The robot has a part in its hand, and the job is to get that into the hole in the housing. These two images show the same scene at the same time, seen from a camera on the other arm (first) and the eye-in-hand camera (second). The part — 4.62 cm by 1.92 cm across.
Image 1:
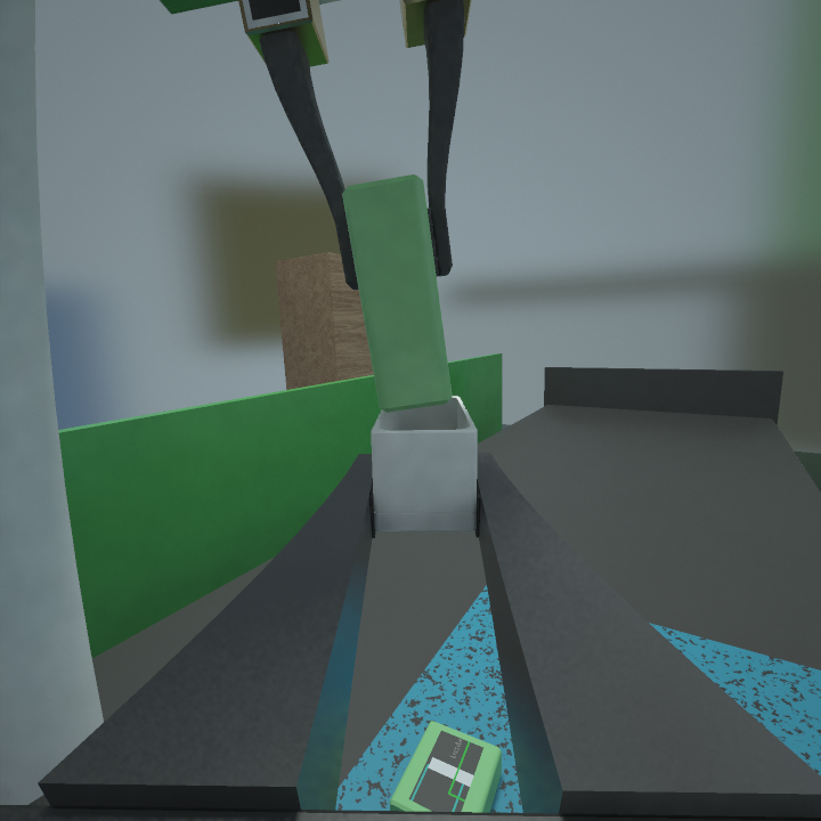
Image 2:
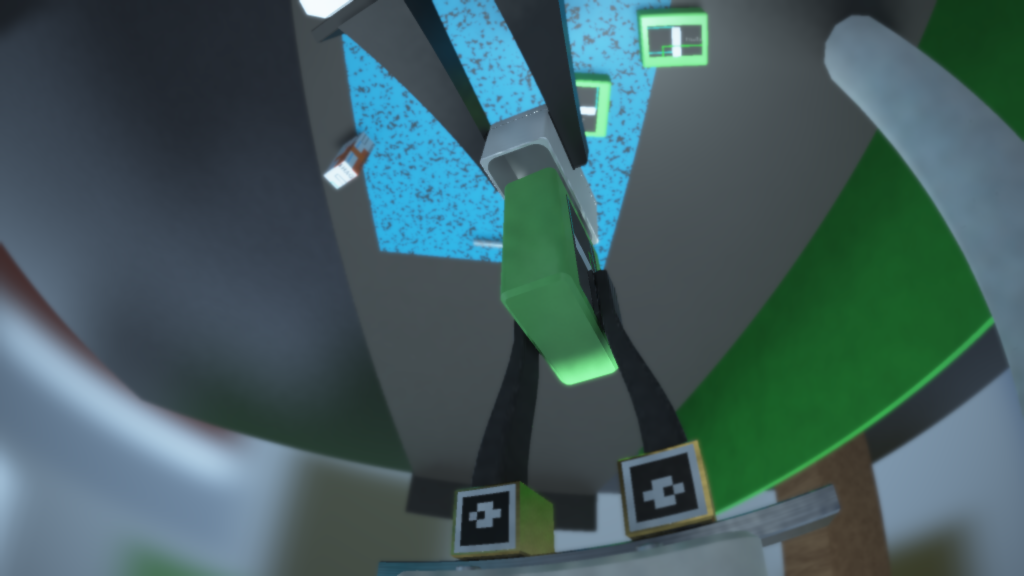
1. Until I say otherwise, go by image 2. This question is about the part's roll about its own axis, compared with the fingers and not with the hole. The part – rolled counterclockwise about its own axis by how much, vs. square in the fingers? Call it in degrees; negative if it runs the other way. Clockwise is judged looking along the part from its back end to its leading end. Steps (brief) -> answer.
Across its leading end, its midline runs from (533, 231) to (575, 215)
Square in the fingers, that would run from (533, 231) to (575, 215)
So it's rolled about 0°
Final answer: 0
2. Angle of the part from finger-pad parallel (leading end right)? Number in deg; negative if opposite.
0
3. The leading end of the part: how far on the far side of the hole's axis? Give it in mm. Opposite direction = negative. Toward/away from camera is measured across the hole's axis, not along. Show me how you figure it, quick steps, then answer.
Image 2: leading end at (554, 223), hole at (543, 204)
Image 1: leading end at (417, 391), hole at (423, 410)
Let g be the gap along the axis, d the offset away from image 2's camera, and s the offset to the right in image 2
s ≈ 4.6 mm
In image 2 it looks 6.4 mm out along the axis: 0.64 g + 0.77 d - 0.02 s = 6.4
In image 1 it looks 5.7 mm out along the axis: 0.98 g + 0.17 d + 0.08 s = 5.7
Solving: g = 4.6 mm, d = 4.6 mm
Final answer: 4.6
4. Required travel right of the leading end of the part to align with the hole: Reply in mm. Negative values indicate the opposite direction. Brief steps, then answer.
Leading end at (554, 223), hole at (543, 204)
Gap along the axis ≈ 4.6 mm
Pushed straight in, it lands at (554, 215)
Its miss has a component of 12.4 px right
Scale that way ≈ 2.72 px/mm
Offset = 12.4 / 2.72 = 4.6 mm
Final answer: -4.6
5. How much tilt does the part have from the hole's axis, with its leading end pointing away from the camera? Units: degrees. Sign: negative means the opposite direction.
6
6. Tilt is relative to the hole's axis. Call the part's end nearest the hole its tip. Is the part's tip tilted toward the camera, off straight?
No.
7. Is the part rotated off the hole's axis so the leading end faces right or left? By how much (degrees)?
6 degrees left
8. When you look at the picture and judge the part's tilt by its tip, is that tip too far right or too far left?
The tip is too far left.
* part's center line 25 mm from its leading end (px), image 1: (404, 308)
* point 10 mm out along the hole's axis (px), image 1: (423, 376)
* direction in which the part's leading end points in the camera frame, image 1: [0.15, 0.96, 0.23]
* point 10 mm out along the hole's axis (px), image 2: (541, 222)
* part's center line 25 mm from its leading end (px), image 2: (559, 269)
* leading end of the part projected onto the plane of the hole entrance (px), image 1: (417, 406)
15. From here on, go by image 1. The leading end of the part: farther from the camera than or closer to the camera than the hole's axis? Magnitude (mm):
6.2 mm farther
